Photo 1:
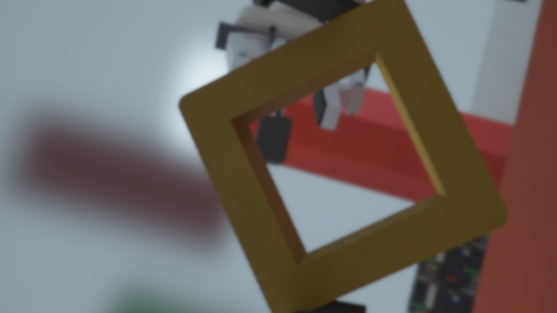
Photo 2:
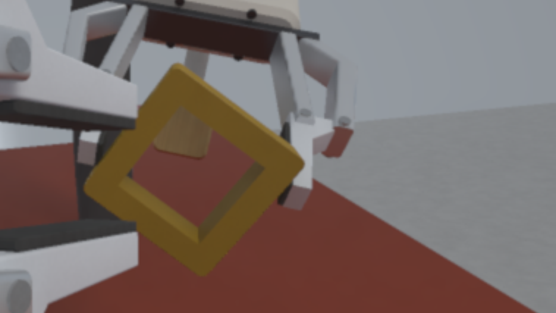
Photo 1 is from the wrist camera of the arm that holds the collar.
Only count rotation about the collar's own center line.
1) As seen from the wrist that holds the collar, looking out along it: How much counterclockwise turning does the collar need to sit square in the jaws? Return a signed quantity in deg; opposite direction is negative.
-25
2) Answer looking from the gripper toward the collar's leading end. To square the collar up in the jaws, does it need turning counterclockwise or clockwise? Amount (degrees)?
clockwise, 25°
